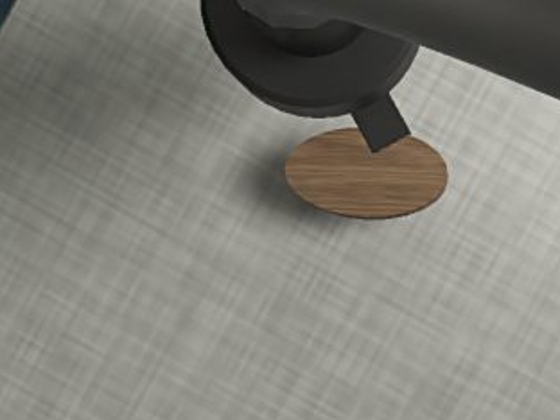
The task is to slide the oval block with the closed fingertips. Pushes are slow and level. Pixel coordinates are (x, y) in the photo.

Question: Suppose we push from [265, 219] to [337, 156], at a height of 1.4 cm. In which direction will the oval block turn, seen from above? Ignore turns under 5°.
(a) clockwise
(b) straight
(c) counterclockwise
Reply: a
